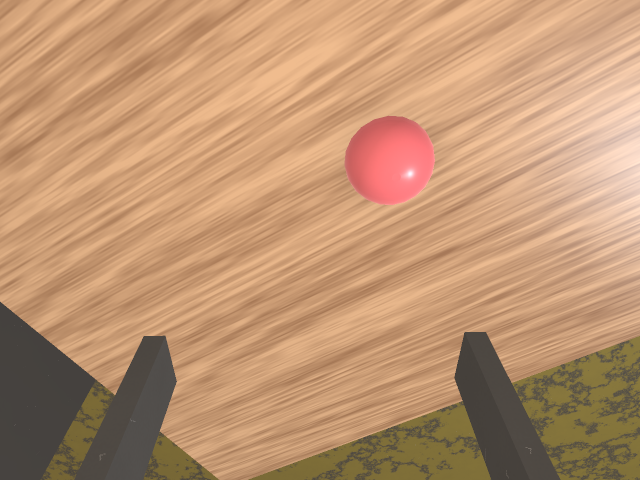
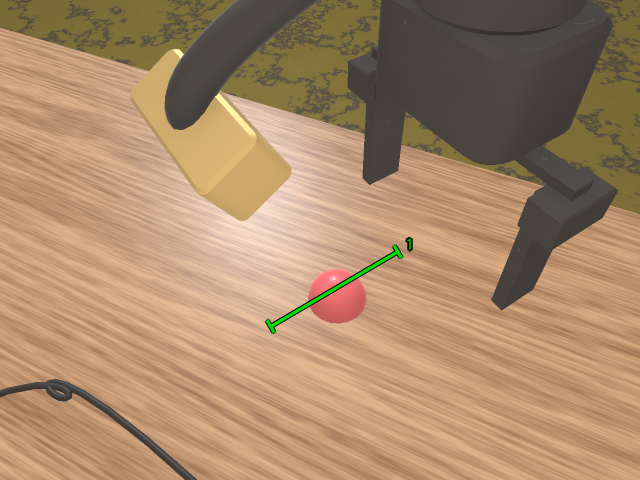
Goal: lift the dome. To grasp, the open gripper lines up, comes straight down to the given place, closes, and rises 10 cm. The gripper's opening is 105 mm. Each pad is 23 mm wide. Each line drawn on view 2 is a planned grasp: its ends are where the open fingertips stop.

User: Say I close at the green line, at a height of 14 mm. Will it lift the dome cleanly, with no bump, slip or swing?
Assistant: No.
